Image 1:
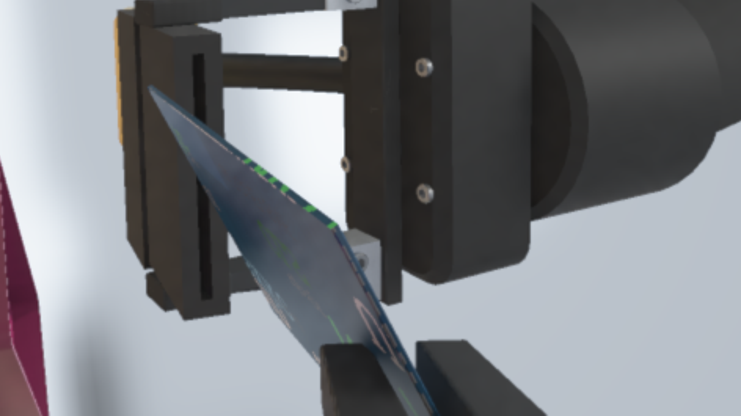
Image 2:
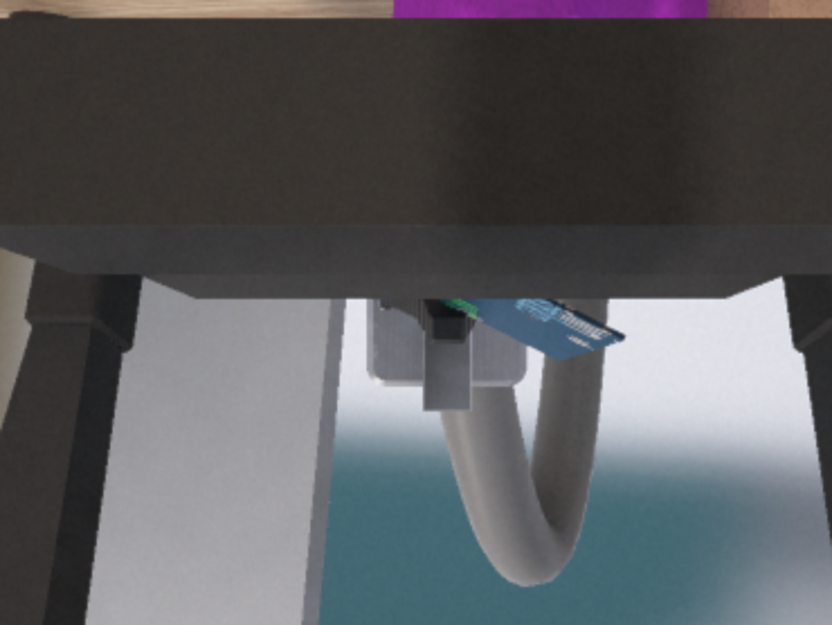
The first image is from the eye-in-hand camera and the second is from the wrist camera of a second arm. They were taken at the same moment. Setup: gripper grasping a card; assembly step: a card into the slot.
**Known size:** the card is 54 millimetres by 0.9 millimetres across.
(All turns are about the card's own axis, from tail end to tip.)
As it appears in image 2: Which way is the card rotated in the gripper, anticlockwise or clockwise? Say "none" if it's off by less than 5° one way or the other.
Clockwise
